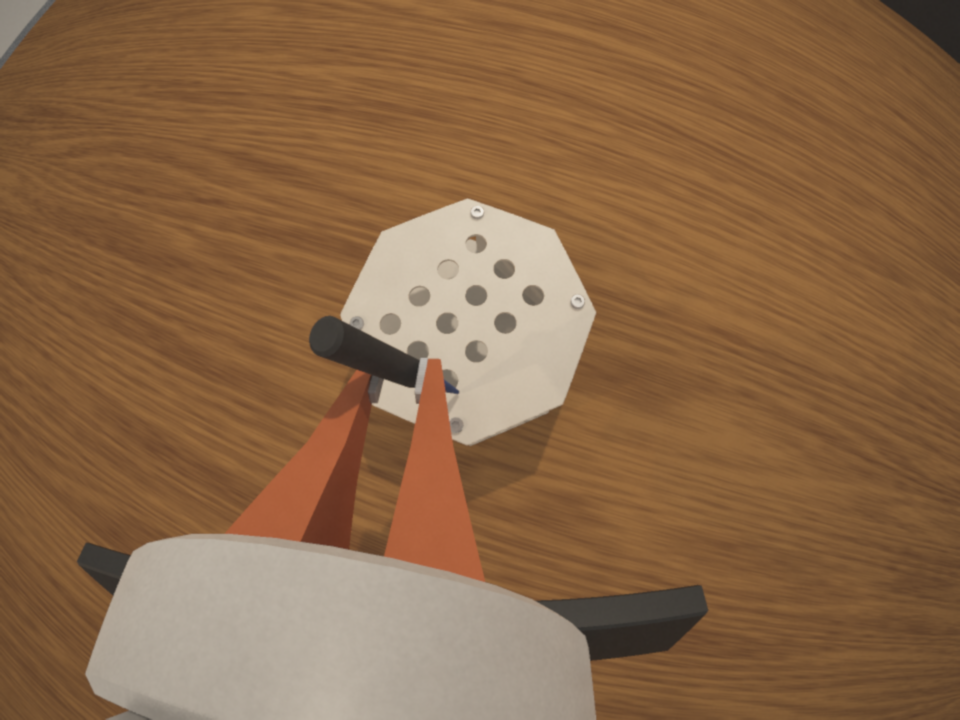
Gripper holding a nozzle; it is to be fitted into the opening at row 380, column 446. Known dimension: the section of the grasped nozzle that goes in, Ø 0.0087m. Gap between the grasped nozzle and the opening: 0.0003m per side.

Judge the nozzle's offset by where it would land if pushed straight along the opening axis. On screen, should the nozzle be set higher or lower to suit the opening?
higher

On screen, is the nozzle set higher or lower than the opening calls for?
lower

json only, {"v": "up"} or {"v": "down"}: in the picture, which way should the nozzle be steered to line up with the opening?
{"v": "up"}

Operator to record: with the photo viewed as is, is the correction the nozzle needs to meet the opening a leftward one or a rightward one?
Leftward

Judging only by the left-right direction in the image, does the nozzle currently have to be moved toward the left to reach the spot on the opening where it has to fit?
Yes

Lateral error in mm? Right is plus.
5 mm

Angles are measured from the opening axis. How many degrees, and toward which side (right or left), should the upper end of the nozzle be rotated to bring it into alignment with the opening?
15° to the right
